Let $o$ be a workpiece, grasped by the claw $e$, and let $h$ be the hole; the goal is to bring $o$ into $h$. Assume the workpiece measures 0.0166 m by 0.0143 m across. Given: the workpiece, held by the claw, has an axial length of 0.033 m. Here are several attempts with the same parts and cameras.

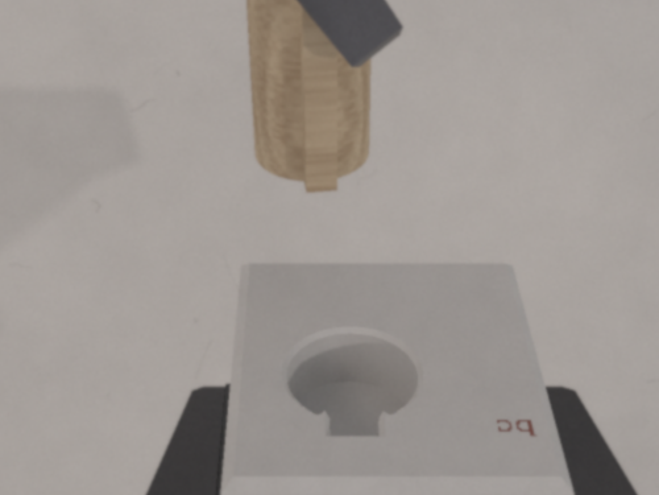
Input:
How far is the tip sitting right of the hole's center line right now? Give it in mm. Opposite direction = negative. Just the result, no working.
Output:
-5
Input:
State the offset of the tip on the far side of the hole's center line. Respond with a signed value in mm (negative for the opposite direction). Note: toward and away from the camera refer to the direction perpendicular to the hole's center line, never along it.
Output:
+17
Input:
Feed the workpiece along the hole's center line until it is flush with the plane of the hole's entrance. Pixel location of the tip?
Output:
(311, 288)
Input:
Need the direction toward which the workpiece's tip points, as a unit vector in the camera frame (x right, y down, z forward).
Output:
[0.02, 0.80, 0.59]
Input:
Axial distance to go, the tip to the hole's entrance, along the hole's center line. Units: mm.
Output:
22 mm

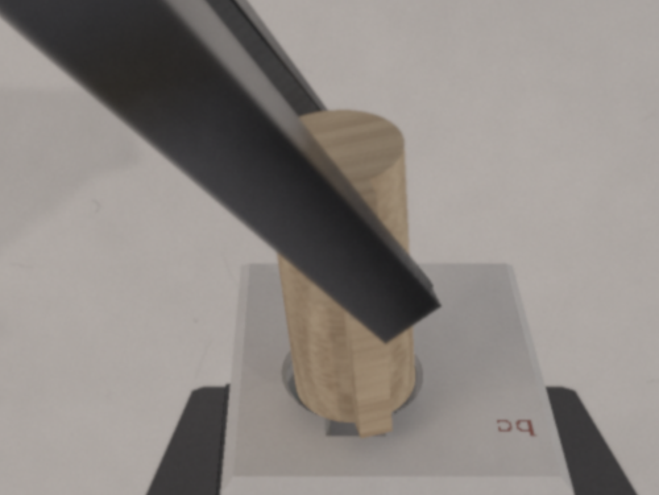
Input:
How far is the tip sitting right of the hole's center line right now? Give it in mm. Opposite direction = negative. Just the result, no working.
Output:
0
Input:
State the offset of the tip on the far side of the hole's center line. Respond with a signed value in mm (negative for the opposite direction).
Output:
-4
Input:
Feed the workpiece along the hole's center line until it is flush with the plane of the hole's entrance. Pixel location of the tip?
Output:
(354, 393)
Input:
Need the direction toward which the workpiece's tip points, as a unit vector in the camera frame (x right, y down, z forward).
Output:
[0.10, 0.78, 0.62]
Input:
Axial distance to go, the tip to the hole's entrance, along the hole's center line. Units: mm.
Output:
3 mm

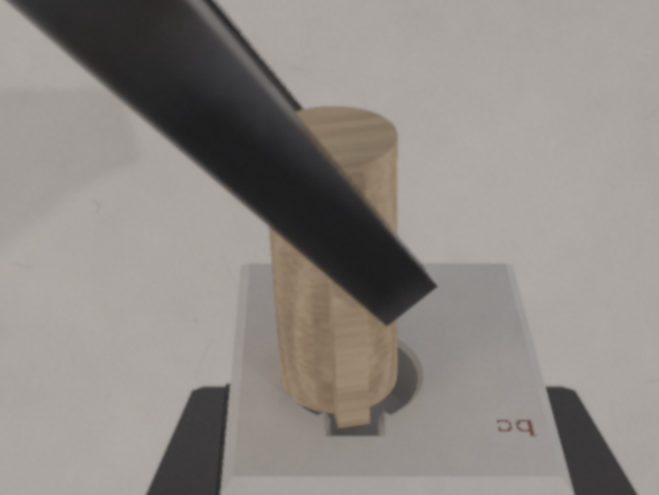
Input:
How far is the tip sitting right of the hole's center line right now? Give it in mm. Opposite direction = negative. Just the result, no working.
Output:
-2
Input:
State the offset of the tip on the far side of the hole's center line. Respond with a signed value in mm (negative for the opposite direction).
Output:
-1
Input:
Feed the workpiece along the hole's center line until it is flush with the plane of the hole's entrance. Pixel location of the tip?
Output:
(338, 377)
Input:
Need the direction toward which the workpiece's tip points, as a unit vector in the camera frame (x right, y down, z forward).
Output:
[0.05, 0.83, 0.56]
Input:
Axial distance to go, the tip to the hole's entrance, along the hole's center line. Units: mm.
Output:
1 mm

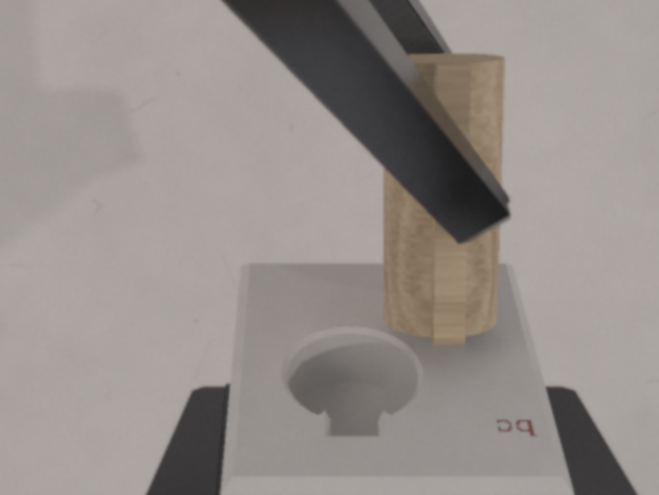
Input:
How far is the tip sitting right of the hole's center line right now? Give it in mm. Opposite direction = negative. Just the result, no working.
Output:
+10
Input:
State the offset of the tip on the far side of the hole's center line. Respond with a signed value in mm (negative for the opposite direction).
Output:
+8
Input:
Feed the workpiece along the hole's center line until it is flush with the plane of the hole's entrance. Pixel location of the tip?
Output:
(438, 337)
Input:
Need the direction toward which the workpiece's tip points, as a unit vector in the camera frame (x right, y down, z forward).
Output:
[0.02, 0.96, 0.26]
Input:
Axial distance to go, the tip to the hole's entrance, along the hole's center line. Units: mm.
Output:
3 mm

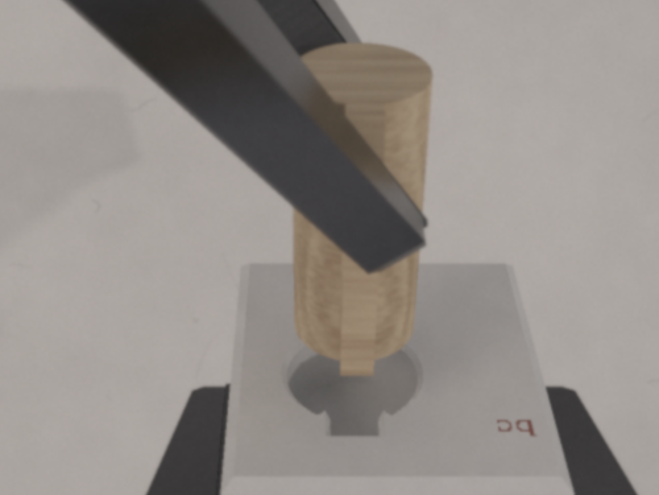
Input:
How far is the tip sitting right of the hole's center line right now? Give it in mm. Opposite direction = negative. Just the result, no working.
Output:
0
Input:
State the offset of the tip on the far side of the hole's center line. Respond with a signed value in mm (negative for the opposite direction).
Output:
0
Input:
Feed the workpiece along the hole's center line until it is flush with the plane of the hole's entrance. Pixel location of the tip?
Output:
(352, 371)
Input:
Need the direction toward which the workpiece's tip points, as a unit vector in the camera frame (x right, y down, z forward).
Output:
[0.00, 0.81, 0.58]
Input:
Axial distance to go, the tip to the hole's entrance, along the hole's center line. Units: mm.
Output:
8 mm

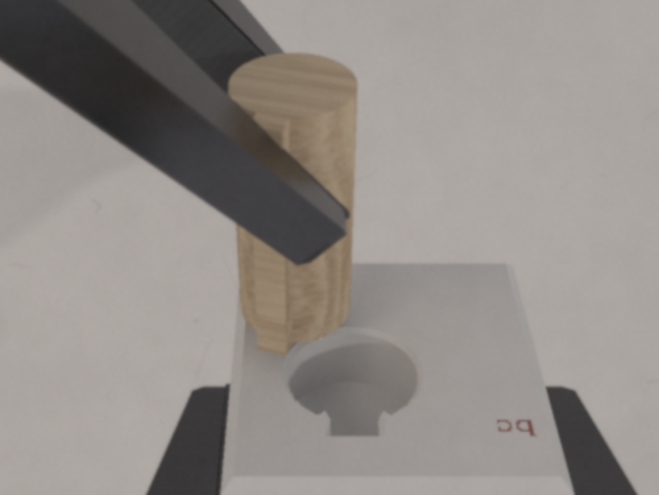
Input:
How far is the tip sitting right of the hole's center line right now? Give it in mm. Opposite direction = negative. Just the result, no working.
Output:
-7
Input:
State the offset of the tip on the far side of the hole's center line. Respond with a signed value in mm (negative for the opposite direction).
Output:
+10
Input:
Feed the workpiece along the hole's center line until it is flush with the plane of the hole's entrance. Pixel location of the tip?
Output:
(295, 320)
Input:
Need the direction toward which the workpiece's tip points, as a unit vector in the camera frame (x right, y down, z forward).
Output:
[0.00, 0.77, 0.63]
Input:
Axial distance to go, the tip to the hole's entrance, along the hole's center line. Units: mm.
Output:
3 mm

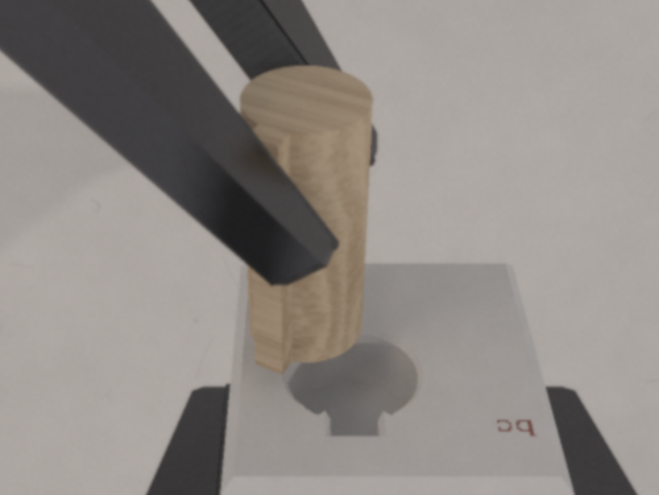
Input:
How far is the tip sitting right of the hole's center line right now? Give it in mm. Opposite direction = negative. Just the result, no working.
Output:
-6
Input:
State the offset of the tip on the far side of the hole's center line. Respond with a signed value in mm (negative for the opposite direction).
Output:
+6
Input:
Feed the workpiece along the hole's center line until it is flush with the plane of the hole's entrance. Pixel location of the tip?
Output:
(305, 340)
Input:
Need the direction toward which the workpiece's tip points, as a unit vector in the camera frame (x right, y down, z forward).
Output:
[0.00, 0.78, 0.63]
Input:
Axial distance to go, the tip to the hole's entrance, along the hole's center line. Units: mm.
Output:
3 mm
